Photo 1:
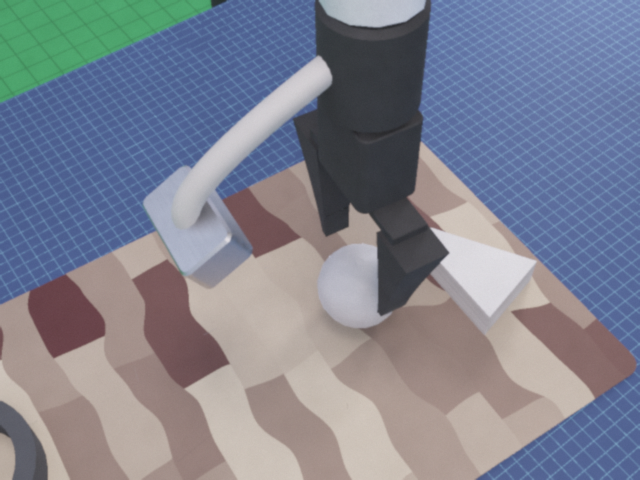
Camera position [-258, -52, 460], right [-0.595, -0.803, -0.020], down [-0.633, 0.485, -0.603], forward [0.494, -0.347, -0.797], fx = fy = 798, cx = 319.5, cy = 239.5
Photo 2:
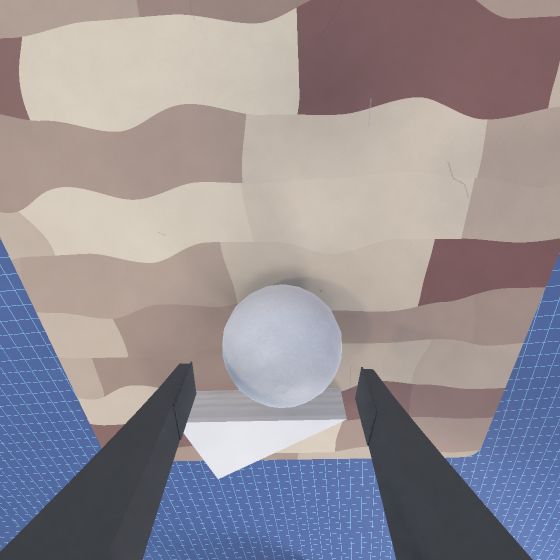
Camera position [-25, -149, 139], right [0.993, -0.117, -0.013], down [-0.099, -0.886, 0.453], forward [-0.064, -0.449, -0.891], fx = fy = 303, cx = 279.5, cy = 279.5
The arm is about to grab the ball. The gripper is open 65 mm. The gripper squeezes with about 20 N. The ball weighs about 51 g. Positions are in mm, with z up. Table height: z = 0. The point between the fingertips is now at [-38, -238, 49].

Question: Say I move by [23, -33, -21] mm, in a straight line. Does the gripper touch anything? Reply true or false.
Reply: true
